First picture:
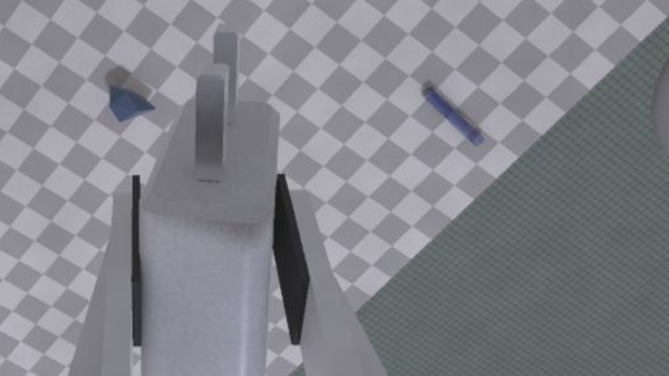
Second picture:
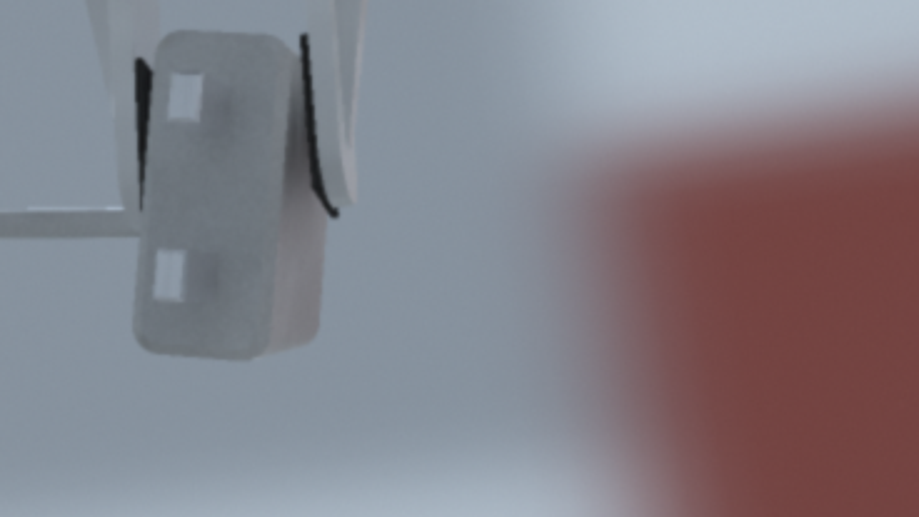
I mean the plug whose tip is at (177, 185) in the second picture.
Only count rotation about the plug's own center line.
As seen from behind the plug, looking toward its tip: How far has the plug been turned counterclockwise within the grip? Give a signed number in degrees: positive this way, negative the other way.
11
